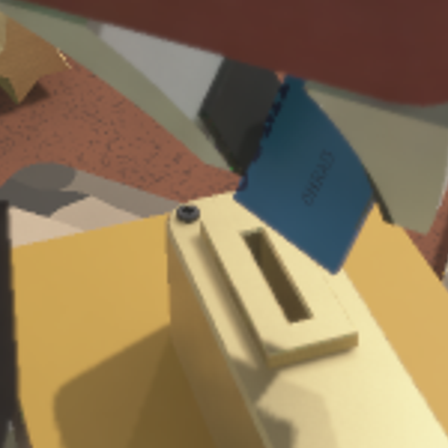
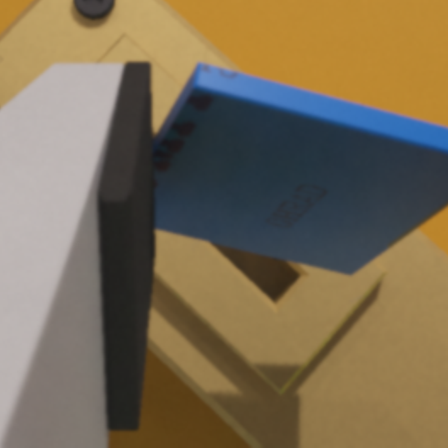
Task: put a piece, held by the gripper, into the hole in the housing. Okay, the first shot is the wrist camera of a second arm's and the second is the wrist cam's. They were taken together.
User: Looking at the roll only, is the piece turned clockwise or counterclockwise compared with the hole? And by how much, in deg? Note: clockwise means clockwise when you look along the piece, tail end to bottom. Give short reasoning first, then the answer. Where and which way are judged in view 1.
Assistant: Across its bottom, its midline runs from [234, 197] to [336, 275]
Matched to the hole, that would run from [261, 194] to [309, 280]
So it's rolled about 32° counterclockwise
Final answer: Counterclockwise, 32°
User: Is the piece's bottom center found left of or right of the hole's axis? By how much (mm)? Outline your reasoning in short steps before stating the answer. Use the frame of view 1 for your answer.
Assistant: Bottom at [284, 235], hole at [274, 273]
Gap along the axis ≈ 14.0 mm
Pushed straight in, it lands at [282, 292]
Its miss has a component of 8.3 px right
Scale that way ≈ 5.31 px/mm
Offset = 8.3 / 5.31 = 1.6 mm
Final answer: Right, 1.6 mm
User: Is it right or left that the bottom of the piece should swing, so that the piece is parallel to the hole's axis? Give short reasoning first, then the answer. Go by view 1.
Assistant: Bottom at [284, 235]
20 mm back along its center line: [326, 145]
If it were straight, that would be at [287, 145]
The difference has a component of 39.3 px right
At about 5.92 px/mm, that's 39.3 / 5.92 = 6.6 mm
Its tail end leans asin(6.6 / 20) = 19° that way, so its bottom points left
Final answer: Right
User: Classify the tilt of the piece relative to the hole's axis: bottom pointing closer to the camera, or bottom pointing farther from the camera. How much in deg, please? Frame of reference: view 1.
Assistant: Closer, 6°
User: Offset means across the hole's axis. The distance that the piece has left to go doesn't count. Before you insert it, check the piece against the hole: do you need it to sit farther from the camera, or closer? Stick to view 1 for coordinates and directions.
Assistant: Farther
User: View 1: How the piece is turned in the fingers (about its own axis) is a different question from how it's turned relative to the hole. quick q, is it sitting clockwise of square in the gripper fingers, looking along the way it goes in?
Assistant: yes
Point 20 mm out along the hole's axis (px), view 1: [277, 190]
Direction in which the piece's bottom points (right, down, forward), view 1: [-0.32, 0.79, 0.52]
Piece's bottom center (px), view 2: [235, 238]
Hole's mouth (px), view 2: [200, 207]
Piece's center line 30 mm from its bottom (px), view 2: [344, 124]
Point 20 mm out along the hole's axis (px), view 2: [196, 191]
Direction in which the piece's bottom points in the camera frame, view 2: [-0.26, 0.43, 0.87]
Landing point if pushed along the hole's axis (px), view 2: [233, 244]
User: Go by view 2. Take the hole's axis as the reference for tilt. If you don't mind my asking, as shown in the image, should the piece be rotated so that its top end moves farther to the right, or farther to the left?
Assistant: Its top end should move 15° farther to the left.
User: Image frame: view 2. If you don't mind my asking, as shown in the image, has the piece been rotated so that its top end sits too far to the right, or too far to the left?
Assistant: Its top end sits 15° too far to the right.
